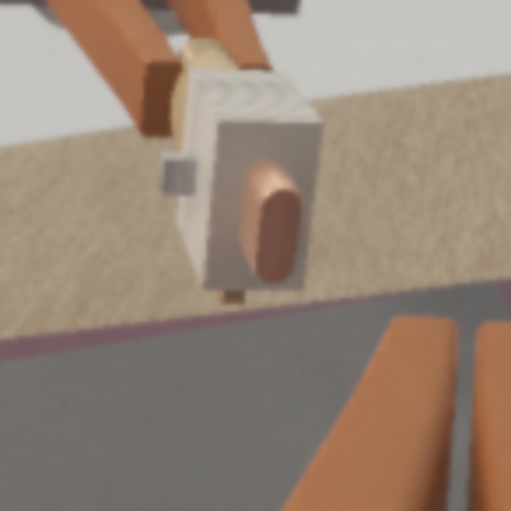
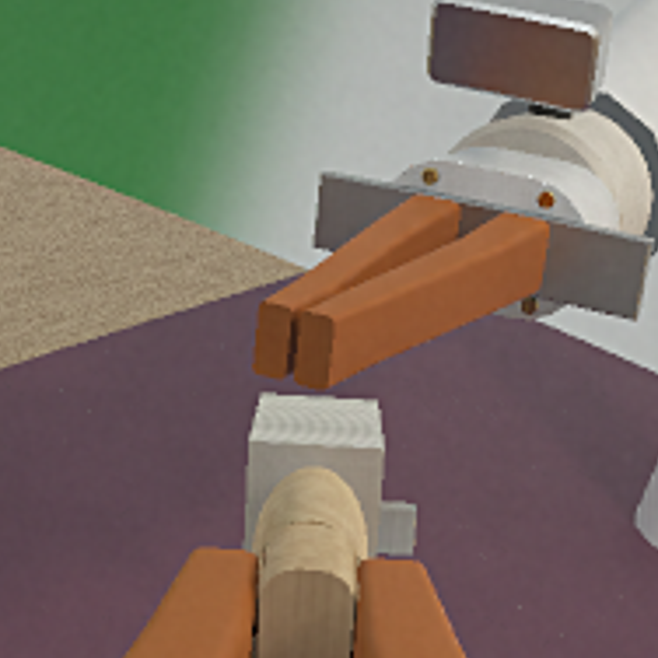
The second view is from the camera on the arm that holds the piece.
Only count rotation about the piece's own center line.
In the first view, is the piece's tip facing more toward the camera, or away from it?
Toward

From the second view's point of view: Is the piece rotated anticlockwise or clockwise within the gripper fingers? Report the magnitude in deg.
0°
